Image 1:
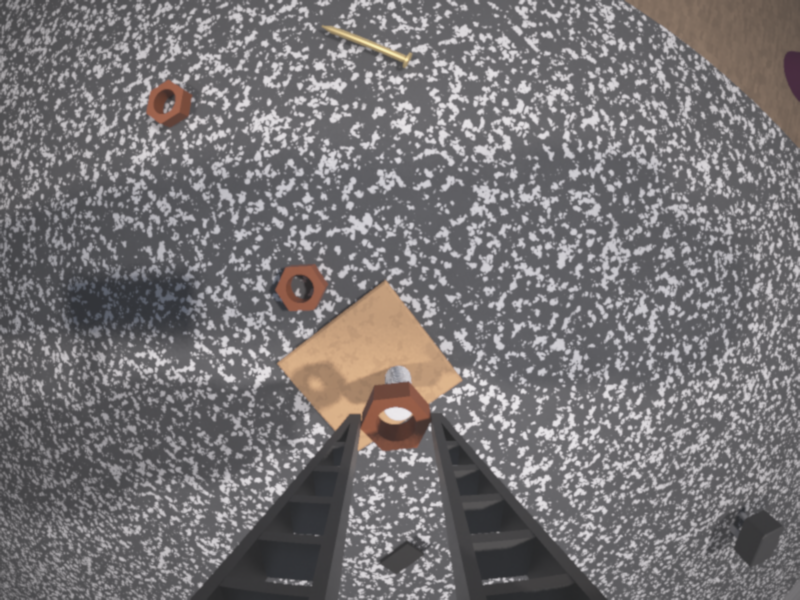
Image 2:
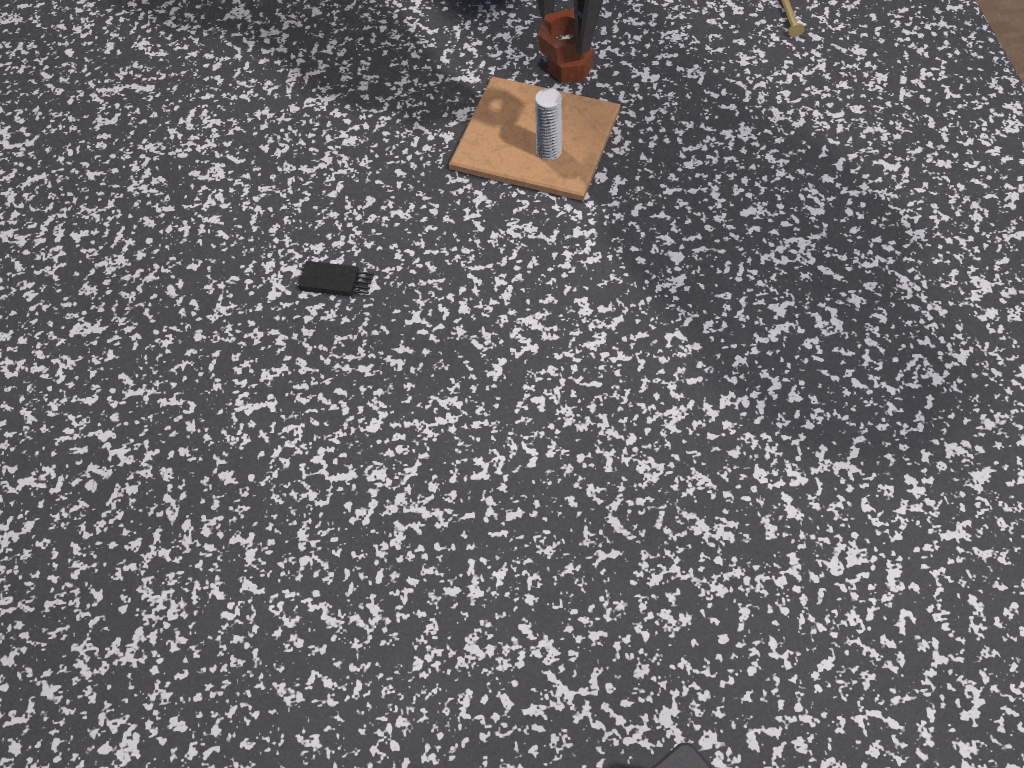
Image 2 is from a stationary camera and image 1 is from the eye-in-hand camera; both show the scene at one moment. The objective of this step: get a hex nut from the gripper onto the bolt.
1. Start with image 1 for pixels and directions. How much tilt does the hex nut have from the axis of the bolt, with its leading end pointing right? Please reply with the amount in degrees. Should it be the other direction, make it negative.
-1

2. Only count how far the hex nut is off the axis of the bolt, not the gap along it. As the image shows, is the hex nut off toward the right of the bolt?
No

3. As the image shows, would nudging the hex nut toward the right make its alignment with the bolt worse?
No

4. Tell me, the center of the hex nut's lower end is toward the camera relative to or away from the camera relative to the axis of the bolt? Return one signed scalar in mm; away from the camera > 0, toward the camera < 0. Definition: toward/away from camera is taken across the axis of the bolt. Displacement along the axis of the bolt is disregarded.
-10.1

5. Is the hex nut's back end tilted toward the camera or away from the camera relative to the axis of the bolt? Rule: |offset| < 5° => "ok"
away

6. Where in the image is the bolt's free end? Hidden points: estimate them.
(398, 407)

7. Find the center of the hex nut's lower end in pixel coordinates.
(395, 408)

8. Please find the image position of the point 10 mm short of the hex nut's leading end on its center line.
(395, 424)

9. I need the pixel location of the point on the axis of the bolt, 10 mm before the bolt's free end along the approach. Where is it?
(398, 418)

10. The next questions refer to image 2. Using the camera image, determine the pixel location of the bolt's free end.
(548, 97)

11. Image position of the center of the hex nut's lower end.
(565, 45)

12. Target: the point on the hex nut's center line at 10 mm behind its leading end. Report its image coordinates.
(563, 28)

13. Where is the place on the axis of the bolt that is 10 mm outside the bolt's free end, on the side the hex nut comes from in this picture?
(548, 80)

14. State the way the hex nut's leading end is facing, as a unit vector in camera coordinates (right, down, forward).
[0.12, 0.46, 0.88]

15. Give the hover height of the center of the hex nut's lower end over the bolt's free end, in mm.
22.5 mm

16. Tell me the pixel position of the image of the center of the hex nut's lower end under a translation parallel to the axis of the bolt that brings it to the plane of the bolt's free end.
(565, 85)

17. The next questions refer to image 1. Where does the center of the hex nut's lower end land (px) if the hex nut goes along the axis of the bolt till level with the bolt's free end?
(395, 383)

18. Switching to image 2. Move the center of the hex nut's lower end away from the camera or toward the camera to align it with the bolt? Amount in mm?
toward, 6.8 mm

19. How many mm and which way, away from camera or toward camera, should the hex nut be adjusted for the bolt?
6.8 mm toward the camera.

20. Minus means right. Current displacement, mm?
-7.6 mm

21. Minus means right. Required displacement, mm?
7.6 mm

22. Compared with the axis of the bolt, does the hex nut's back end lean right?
no

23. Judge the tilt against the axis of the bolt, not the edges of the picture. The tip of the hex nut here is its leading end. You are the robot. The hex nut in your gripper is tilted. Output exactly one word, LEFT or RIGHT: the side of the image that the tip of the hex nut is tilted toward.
RIGHT
